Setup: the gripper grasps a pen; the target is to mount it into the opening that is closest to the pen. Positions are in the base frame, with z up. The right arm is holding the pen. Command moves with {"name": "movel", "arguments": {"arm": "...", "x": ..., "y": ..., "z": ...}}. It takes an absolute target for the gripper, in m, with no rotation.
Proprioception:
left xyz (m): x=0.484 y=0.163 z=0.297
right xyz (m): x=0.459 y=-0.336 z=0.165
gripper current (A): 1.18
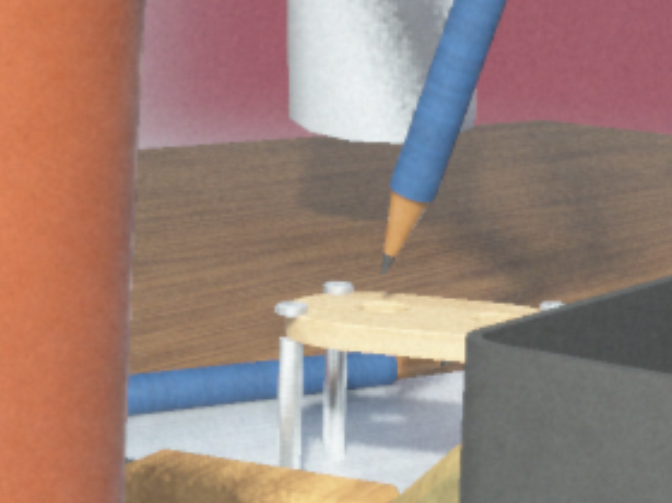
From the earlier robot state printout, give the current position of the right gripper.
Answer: x=0.459 y=-0.336 z=0.165
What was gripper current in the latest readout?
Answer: 1.18 A
